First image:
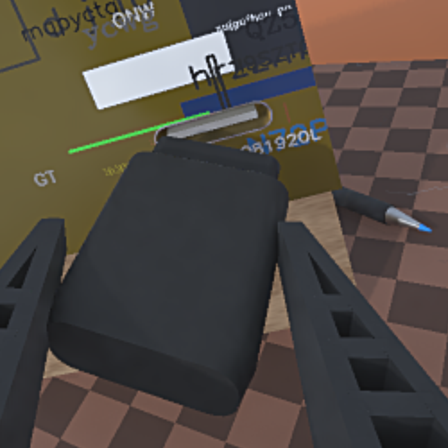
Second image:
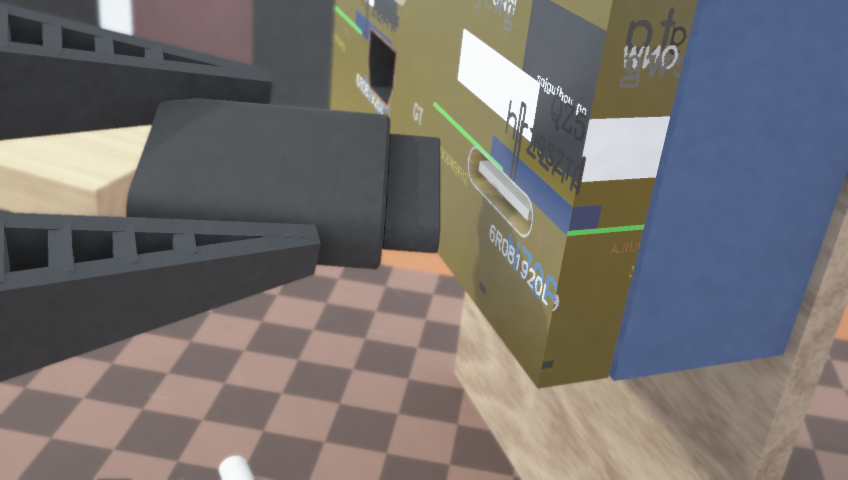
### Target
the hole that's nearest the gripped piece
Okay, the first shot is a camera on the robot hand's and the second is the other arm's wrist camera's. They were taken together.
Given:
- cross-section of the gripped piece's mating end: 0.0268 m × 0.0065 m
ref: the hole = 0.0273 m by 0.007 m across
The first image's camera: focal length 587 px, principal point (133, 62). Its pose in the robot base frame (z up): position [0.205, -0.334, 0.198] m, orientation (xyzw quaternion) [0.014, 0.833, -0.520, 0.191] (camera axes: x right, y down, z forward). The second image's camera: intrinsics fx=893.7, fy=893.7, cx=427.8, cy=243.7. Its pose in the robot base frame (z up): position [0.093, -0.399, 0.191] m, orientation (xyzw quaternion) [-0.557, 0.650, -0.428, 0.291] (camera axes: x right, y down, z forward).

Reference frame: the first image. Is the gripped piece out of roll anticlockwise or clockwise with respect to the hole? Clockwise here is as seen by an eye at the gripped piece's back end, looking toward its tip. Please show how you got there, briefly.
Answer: Across its tip, its midline runs from (158, 144) to (279, 168)
Matched to the hole, that would run from (161, 159) to (278, 152)
So it's rolled about 18° clockwise
Final answer: clockwise
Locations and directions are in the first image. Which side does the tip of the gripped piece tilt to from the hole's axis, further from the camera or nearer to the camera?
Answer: nearer
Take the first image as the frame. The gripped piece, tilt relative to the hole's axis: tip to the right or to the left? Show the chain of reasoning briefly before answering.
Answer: Tip at (216, 156)
50 mm back along its center line: (137, 367)
If it were straight, that would be at (247, 362)
The difference has a component of 111.9 px to the left
At about 7.02 px/mm, that's 111.9 / 7.02 = 15.9 mm
Its back end leans asin(15.9 / 50) = 19° that way, so its tip points to the right
Final answer: right
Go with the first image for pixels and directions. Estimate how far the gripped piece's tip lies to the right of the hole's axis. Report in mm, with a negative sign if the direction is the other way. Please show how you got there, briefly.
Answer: Tip at (216, 156), hole at (212, 127)
Gap along the axis ≈ 11.7 mm
Pushed straight in, it lands at (212, 127)
Its miss has a component of 0.2 px to the right
Scale that way ≈ 4.33 px/mm
Offset = 0.2 / 4.33 = 0.0 mm
Final answer: 0.0
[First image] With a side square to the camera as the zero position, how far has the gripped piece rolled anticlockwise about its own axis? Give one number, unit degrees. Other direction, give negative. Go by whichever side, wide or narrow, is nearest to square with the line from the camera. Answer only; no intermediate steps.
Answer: 14
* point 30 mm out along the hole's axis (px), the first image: (224, 212)
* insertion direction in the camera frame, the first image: [0.04, -0.42, 0.90]
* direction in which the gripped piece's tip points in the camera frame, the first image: [0.35, -0.49, 0.80]
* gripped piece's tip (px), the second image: (438, 193)
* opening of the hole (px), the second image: (498, 189)
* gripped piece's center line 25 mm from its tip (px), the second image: (295, 181)
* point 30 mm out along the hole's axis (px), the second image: (337, 199)
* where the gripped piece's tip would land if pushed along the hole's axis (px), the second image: (498, 189)
